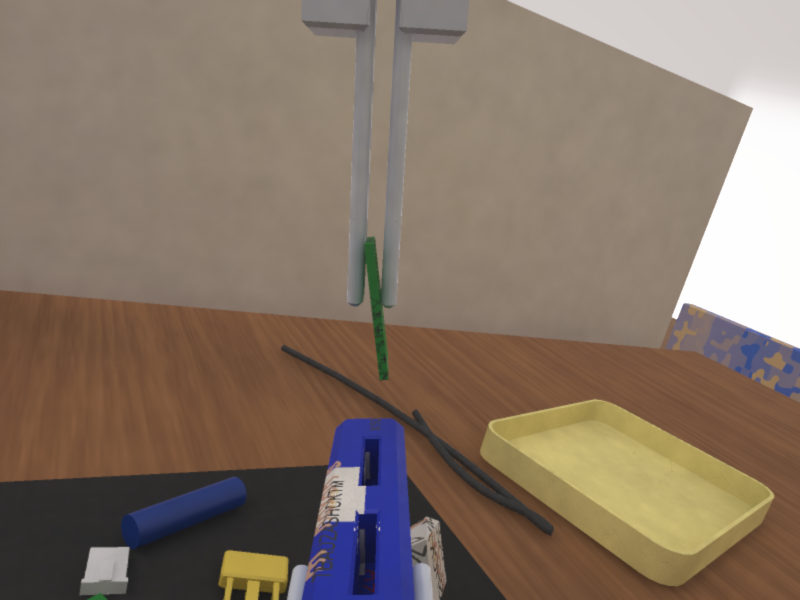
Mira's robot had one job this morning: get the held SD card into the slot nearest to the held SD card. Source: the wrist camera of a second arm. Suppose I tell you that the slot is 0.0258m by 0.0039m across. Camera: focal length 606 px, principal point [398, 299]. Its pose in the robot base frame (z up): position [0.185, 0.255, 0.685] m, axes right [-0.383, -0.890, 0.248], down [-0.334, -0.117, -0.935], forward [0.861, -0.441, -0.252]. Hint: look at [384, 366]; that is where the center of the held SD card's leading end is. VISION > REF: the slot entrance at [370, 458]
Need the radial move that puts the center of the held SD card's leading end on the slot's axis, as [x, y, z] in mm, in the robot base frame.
[-1.3, 4.3, -0.7]
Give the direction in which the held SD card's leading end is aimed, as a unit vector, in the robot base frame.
[-0.23, -0.28, -0.93]
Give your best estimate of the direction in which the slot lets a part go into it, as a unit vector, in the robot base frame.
[-0.15, -0.21, -0.97]
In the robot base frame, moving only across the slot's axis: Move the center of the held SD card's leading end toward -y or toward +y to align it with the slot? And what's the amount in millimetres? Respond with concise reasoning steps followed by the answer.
Move to the right ≈ -3.6 mm, along [-0.35, -0.90, 0.25]
Move away from the viewer ≈ -2.8 mm, along [0.93, -0.37, -0.06]
y: -3.6 × -0.9 + -2.8 × -0.37 = 4.3 mm
=> +y, 4.3 mm
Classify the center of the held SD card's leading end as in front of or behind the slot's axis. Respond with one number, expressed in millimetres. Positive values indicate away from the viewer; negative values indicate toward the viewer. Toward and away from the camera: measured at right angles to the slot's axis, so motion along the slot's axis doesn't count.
+2.8
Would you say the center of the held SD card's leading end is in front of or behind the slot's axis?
behind
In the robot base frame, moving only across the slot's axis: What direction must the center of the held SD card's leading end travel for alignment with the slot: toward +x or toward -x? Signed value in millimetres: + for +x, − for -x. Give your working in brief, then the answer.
Move to the right ≈ -3.6 mm, along [-0.35, -0.90, 0.25]
Move away from the viewer ≈ -2.8 mm, along [0.93, -0.37, -0.06]
x: -3.6 × -0.35 + -2.8 × 0.93 = -1.3 mm
=> -1.3
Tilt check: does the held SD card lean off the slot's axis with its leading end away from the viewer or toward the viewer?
toward
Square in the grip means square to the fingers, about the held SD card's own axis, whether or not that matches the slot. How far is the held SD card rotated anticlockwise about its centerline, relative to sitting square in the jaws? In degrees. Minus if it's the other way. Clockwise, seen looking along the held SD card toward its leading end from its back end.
+1
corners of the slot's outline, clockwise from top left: [365, 436], [379, 436], [377, 484], [361, 484]
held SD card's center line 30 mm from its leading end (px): [370, 247]
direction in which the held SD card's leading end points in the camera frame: [0.10, 0.98, 0.16]
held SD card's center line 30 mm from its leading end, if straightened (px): [383, 247]
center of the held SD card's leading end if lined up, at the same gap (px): [369, 370]
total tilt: 6°
